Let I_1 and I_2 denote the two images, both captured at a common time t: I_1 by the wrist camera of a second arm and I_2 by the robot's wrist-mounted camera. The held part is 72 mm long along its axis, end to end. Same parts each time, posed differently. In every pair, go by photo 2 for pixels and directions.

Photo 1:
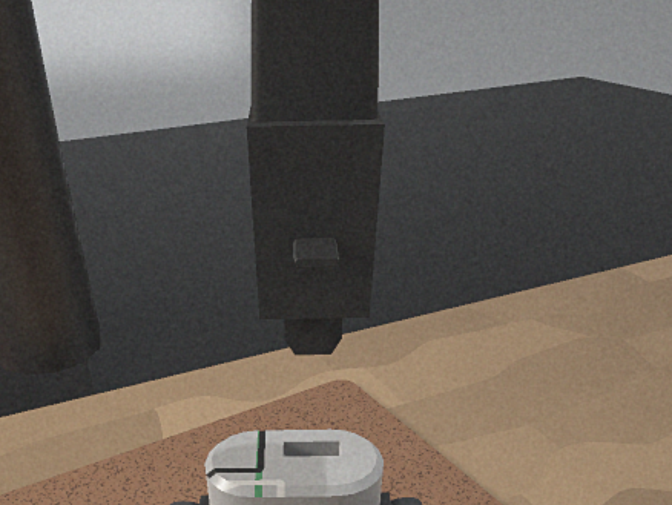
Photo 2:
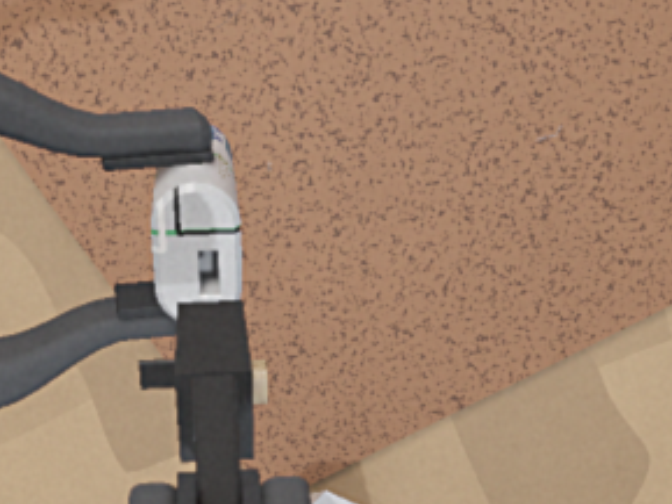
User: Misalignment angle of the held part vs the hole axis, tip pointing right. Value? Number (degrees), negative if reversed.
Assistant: 0
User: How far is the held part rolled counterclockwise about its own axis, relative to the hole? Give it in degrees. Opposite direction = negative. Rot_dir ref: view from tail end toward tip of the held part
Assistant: 0
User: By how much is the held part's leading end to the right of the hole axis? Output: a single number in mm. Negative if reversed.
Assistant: 0.0
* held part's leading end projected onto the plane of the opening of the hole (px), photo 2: x=208, y=273

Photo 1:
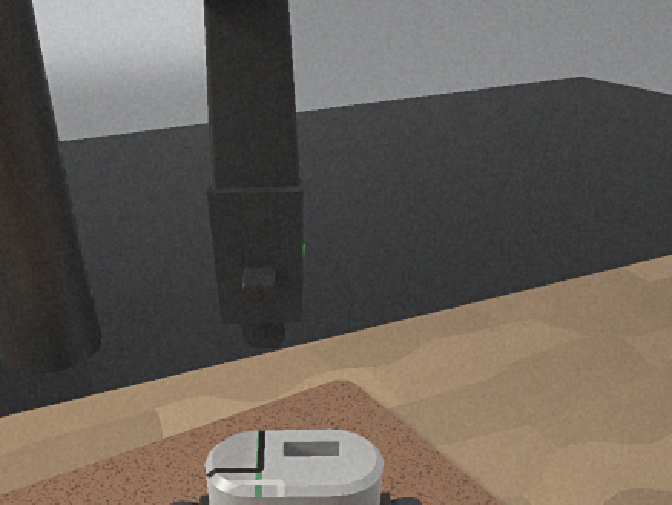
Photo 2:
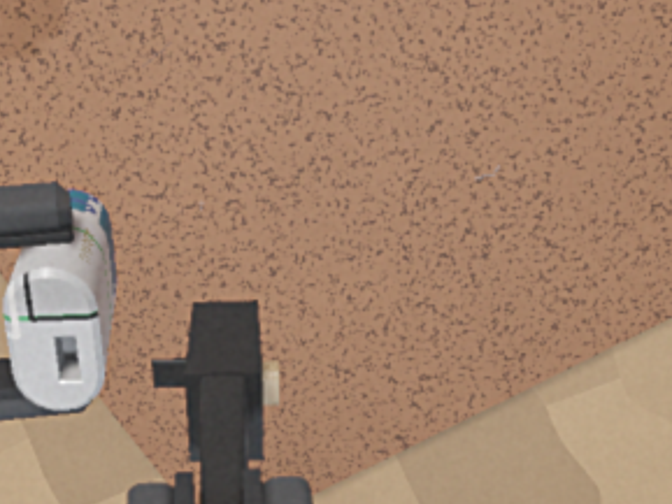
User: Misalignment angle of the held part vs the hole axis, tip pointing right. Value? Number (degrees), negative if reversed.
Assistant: +3
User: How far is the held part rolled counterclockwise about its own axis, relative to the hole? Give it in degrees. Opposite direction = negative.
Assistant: 0
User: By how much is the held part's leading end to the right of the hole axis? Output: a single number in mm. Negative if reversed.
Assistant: +23.6
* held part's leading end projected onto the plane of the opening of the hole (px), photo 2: x=226, y=310

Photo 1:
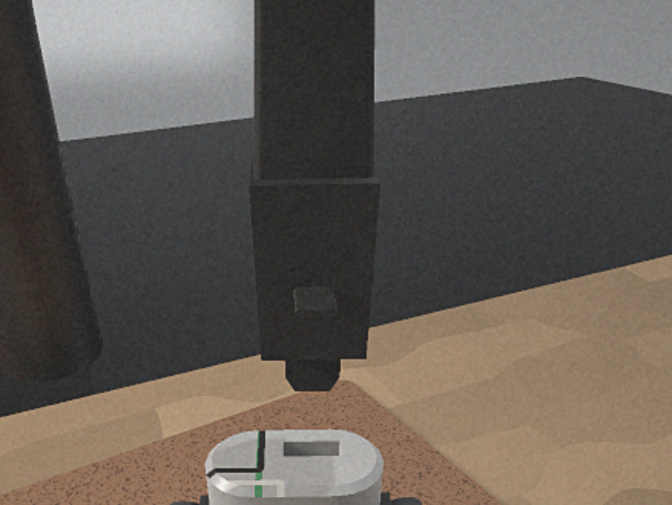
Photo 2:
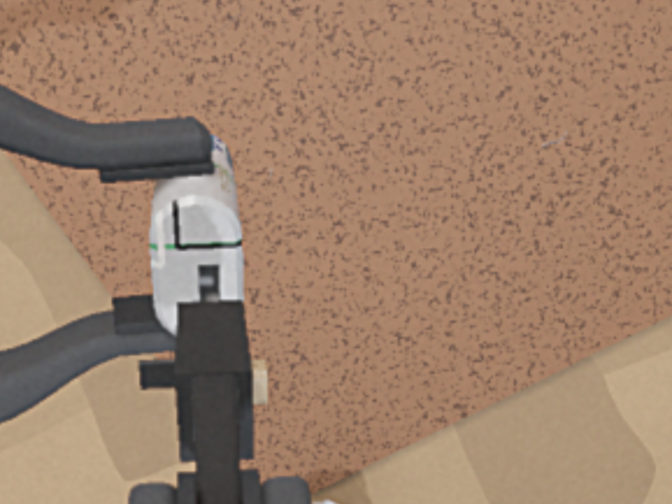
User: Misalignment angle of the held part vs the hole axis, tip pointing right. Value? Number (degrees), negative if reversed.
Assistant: 0
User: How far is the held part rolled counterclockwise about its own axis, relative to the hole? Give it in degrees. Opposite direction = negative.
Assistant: 0
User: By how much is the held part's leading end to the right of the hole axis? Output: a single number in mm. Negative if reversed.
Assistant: 0.0
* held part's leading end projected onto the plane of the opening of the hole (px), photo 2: x=209, y=288

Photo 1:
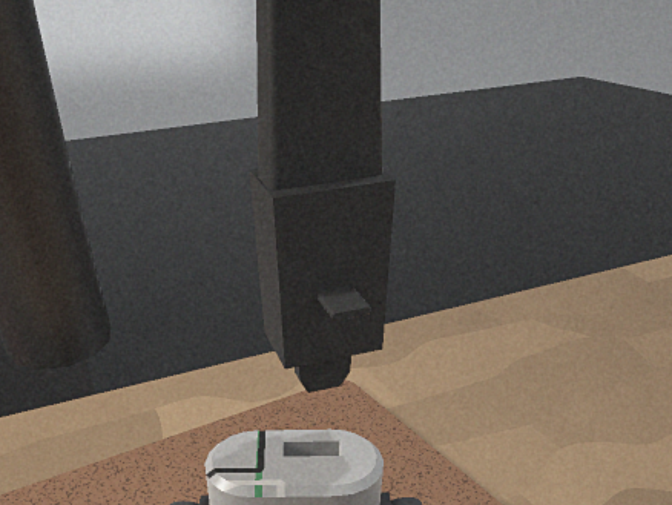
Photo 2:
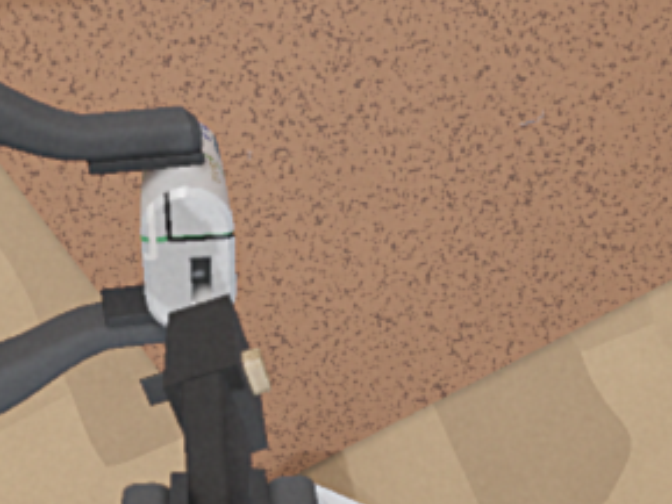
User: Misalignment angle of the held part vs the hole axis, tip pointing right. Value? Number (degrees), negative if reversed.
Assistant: +2
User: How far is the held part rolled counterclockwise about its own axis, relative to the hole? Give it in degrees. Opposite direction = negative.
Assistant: +17
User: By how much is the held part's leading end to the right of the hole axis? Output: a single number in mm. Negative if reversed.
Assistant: +0.9
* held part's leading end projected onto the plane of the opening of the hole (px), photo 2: x=208, y=288

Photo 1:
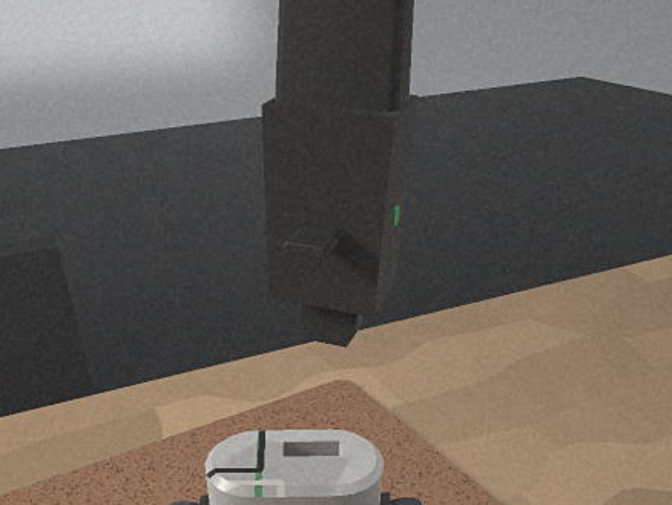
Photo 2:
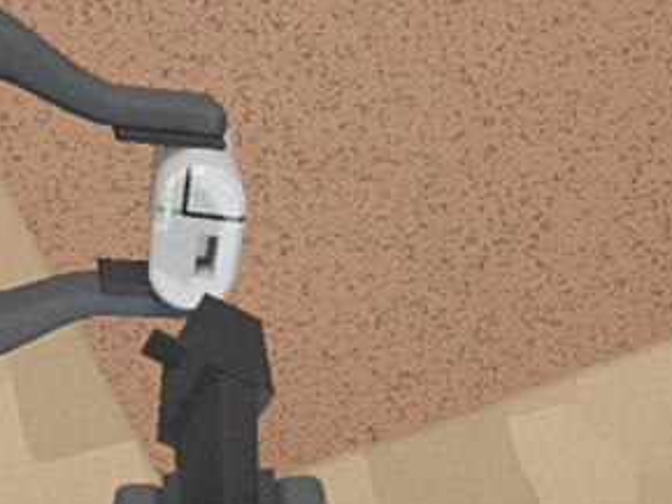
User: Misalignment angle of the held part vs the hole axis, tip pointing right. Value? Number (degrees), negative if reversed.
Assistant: +2
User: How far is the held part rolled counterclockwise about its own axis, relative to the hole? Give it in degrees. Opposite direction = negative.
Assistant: -22
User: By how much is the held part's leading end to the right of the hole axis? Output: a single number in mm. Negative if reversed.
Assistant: -0.5
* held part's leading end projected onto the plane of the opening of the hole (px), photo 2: x=204, y=271
